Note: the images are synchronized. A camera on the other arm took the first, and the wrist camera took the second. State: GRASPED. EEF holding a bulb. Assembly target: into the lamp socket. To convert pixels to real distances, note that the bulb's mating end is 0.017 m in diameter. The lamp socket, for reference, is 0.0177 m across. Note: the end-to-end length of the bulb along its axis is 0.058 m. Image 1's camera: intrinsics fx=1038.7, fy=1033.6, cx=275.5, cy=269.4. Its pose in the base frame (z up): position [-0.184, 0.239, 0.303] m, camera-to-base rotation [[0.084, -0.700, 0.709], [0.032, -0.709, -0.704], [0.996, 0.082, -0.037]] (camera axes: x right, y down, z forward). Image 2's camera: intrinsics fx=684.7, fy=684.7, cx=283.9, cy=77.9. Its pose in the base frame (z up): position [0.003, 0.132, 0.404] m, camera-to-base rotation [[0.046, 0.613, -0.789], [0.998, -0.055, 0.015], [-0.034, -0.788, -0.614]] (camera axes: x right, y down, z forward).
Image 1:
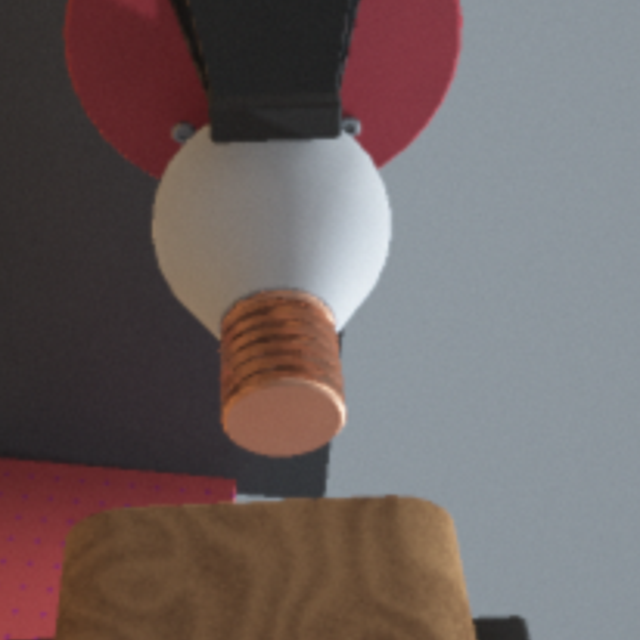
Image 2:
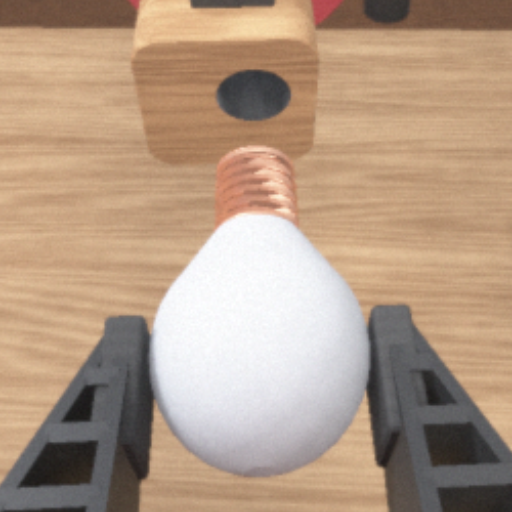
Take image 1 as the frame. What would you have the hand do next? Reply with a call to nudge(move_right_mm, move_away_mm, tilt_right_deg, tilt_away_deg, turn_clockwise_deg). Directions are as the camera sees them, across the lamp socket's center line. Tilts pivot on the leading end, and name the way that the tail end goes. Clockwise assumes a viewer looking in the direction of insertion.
nudge(0.0, 0.0, 0, 0, 0)
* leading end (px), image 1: (284,422)
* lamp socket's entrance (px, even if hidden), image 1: (293,566)
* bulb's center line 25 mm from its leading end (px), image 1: (275,287)
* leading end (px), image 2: (255,169)
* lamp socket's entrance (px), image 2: (253,96)
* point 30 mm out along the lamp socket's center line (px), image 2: (256,204)
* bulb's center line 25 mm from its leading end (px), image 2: (258,277)
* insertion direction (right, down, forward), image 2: [-0.05, -0.71, 0.70]
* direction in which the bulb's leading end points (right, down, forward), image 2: [-0.05, -0.71, 0.70]
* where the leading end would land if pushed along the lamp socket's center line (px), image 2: (253,96)
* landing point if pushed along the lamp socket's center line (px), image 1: (293,566)
